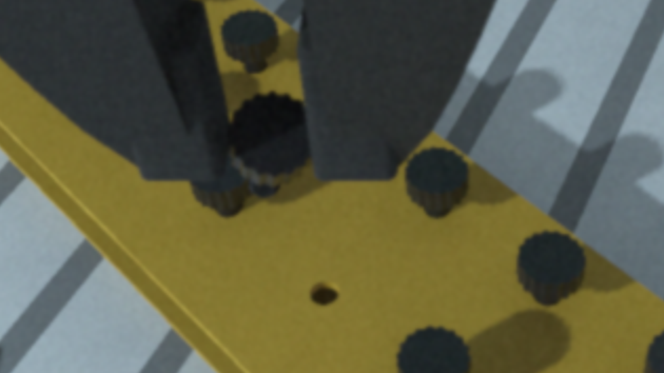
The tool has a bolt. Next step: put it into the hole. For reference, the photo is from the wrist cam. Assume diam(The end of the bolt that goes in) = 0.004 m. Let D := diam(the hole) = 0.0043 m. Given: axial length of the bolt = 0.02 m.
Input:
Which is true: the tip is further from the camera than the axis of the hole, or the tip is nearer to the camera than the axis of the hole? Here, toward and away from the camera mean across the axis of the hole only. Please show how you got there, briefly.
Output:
Tip at [264, 183], hole at [324, 293]
Gap along the axis ≈ 28.0 mm
Pushed straight in, it lands at [289, 312]
Its miss has a component of 12.7 px nearer to the camera
Scale that way ≈ 5.69 px/mm
Offset = 12.7 / 5.69 = 2.2 mm
So: nearer

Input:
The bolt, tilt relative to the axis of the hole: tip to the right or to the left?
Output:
left

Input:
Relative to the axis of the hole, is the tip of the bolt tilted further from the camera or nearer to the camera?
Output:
further
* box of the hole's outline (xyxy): [309, 281, 339, 305]
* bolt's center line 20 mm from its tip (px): [273, 134]
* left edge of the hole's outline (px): [309, 295]
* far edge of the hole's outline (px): [322, 281]
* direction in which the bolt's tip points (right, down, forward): [-0.21, 0.28, 0.94]
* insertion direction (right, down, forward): [0.00, 0.67, 0.74]
